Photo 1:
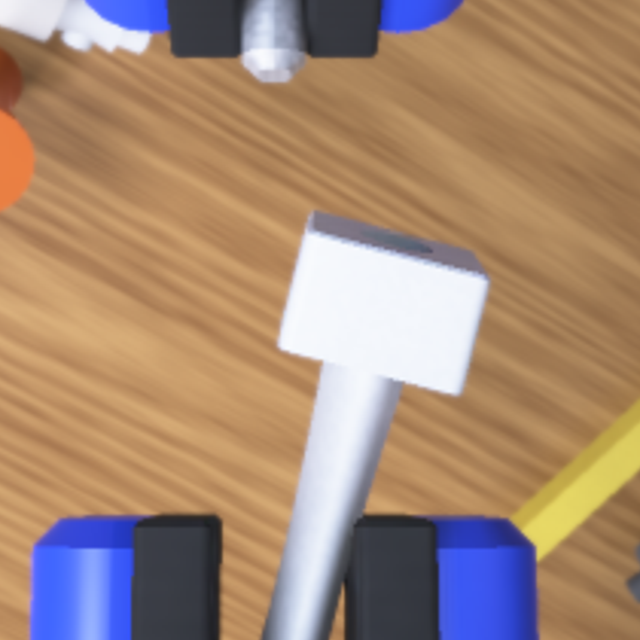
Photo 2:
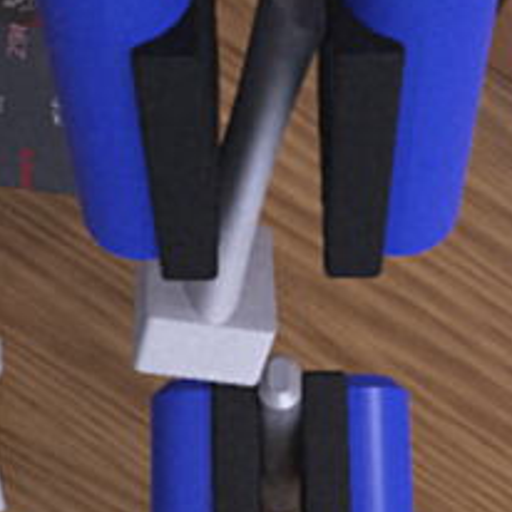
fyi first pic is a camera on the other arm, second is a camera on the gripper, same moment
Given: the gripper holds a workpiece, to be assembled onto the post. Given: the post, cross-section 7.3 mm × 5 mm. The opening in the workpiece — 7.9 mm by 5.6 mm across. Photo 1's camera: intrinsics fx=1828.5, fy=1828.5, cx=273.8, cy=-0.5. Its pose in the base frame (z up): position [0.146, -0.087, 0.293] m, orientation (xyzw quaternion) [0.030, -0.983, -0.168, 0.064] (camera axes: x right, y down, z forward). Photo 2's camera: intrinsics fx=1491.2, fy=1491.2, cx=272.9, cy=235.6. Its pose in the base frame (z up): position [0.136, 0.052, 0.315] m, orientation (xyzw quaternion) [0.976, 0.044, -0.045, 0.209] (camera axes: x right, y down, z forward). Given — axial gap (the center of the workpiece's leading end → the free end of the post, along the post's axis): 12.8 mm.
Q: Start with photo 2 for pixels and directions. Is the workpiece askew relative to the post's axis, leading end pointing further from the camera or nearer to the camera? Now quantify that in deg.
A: 14 deg nearer
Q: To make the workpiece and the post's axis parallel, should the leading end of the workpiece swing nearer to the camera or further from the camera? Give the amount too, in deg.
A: 14 deg further
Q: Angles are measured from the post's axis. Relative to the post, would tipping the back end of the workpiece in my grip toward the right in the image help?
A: No
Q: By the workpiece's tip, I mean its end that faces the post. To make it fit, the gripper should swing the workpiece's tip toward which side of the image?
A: Right
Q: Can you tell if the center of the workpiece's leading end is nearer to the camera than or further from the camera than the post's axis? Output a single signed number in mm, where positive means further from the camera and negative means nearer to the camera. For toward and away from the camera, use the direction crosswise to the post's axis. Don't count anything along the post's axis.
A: 1
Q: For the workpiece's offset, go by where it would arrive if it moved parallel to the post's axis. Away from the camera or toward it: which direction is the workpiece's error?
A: Away from the camera.
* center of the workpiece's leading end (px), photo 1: (396, 241)
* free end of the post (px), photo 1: (274, 75)
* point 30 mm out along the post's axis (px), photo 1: (274, 474)
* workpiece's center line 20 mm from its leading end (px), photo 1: (331, 496)
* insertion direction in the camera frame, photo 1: [0.00, -0.96, 0.27]
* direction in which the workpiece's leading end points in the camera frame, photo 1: [0.25, -0.97, 0.01]
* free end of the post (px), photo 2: (279, 375)
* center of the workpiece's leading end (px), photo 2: (194, 324)
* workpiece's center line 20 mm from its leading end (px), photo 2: (234, 193)
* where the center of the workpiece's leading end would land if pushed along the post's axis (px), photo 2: (200, 374)
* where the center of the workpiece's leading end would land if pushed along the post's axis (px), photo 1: (393, 76)
